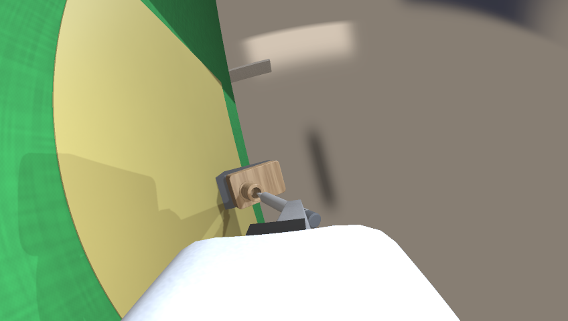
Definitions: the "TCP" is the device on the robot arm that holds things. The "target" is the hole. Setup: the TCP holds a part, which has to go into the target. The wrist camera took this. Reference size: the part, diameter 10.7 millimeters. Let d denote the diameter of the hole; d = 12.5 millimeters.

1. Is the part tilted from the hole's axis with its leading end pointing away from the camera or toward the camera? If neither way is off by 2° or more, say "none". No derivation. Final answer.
none
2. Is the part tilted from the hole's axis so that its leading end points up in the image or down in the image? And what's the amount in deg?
Up, 4°
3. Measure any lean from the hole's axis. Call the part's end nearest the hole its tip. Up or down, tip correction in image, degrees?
Down 4°
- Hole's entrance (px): x=256, y=192
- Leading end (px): x=256, y=193
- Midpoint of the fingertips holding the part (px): x=295, y=211
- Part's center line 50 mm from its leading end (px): x=278, y=204
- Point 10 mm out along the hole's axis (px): x=259, y=194
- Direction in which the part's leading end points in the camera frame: [-0.48, -0.06, 0.88]
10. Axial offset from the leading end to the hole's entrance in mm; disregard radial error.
Can't tell exactly at this size: probably 0 to 19 mm. A closer look would settle it.
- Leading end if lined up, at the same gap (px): x=259, y=193
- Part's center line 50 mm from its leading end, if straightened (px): x=280, y=200
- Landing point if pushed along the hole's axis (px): x=253, y=192
